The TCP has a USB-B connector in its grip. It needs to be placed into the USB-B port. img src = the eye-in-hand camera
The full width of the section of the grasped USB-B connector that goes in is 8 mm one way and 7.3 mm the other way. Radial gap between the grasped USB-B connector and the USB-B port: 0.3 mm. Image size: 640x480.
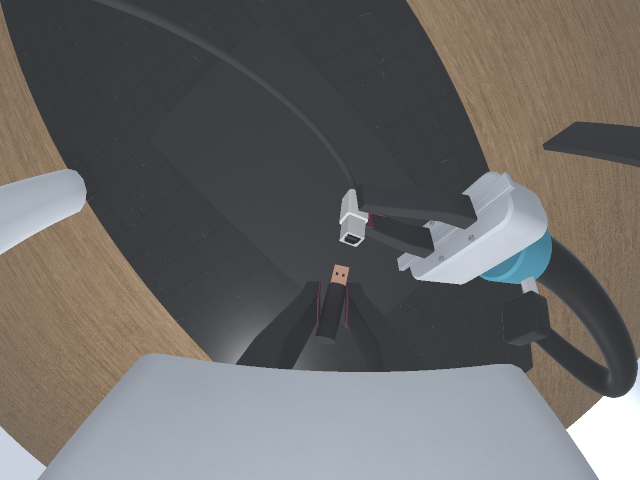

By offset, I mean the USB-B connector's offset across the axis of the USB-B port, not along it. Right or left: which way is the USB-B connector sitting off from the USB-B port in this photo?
left
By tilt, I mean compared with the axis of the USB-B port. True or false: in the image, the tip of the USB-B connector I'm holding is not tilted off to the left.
True
